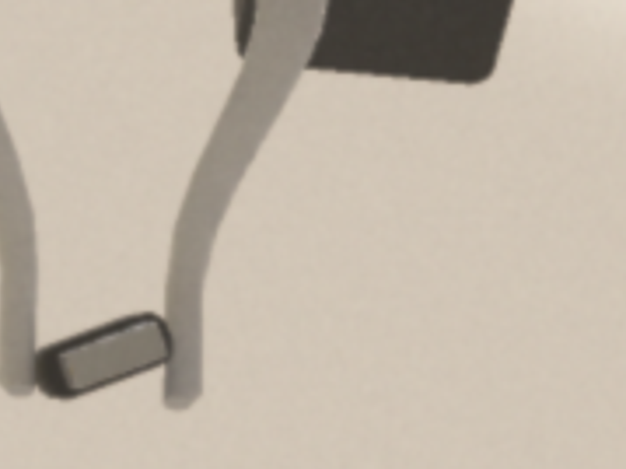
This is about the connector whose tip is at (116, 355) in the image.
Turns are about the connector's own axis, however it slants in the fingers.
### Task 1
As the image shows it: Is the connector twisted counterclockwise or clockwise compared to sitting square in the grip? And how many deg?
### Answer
25° counterclockwise
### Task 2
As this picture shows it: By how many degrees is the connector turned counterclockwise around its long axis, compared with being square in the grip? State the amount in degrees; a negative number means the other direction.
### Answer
25
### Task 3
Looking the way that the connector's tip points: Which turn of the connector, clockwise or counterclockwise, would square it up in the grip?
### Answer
Counterclockwise
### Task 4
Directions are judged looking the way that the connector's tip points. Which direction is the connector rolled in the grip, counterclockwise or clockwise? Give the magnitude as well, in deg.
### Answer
25° clockwise
